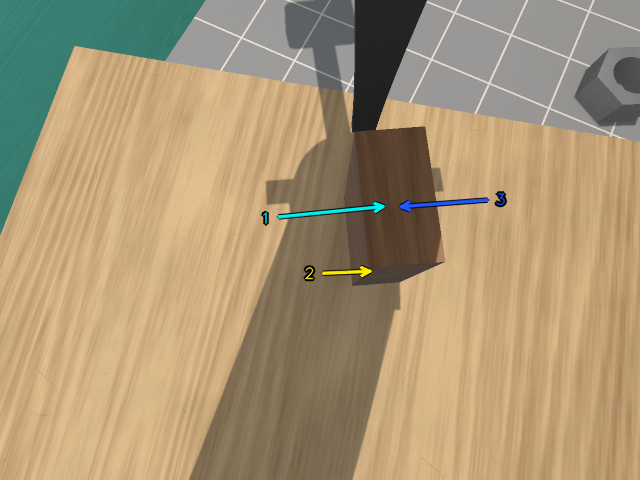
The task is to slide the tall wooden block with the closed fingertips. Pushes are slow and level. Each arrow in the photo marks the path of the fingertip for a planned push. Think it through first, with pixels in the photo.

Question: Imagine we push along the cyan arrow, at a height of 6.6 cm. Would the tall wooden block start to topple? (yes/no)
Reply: Center of mass: (381, 221)
Path: (279, 216) to (383, 206)
The push is 6.6 cm up, and the edge of the base is 1.4 cm past the center of mass.
Tipping takes table friction over about 0.2, and most tables have more.
Answer: yes
